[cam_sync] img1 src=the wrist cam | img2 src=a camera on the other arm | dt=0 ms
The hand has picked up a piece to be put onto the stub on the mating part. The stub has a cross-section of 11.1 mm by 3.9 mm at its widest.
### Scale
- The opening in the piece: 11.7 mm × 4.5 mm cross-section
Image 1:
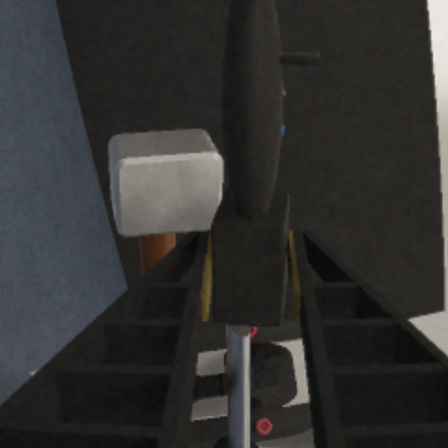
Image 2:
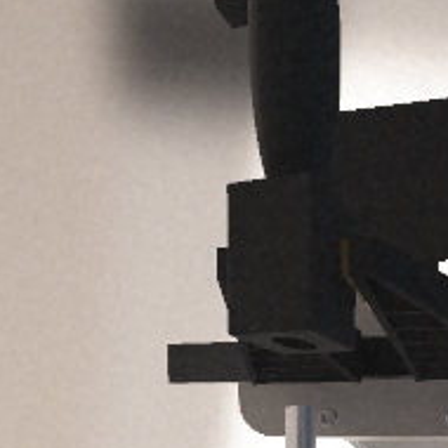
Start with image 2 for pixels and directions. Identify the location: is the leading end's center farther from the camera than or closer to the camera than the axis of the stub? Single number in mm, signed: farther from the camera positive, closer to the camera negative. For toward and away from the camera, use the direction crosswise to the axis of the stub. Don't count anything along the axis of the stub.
8

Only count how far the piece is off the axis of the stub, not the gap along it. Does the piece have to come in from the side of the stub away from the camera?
Yes

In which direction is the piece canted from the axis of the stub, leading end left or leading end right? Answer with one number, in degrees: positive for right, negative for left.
0

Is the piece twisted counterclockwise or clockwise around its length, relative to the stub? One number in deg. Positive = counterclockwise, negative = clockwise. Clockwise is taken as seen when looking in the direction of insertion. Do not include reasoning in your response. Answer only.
-21

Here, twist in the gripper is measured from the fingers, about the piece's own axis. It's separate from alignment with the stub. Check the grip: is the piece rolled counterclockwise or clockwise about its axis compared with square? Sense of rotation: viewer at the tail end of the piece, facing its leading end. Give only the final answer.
clockwise

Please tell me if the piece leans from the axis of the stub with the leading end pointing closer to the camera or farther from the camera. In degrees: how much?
0 degrees
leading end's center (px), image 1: (252, 300)
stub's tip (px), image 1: (237, 322)
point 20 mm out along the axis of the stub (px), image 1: (236, 225)
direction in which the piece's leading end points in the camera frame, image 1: [0.00, 0.94, 0.33]
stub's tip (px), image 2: (300, 408)
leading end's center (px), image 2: (295, 343)
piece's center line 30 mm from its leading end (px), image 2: (296, 99)
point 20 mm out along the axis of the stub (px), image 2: (301, 236)
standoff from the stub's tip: 9 mm
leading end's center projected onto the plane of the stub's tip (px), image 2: (295, 412)
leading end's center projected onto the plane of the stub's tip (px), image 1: (252, 343)
